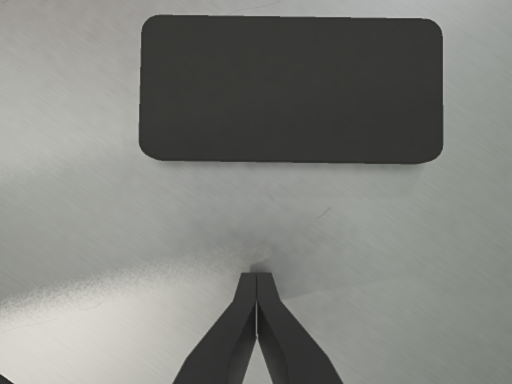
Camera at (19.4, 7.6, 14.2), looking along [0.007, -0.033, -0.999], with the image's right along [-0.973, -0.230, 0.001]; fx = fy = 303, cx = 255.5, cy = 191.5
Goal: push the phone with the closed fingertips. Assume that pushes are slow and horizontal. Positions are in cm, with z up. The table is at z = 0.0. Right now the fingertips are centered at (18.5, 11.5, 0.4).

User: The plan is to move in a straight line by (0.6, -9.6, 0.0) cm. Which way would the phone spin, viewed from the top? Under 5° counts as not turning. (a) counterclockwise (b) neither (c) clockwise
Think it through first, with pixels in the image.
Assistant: The push goes from (256, 289) to (292, 82).
In the image, it goes mostly up.
The center of mass is at (290, 91).
The push's line passes through the center of mass.
Pushing up, through the center of mass, slides it with almost no turn.
Answer: b
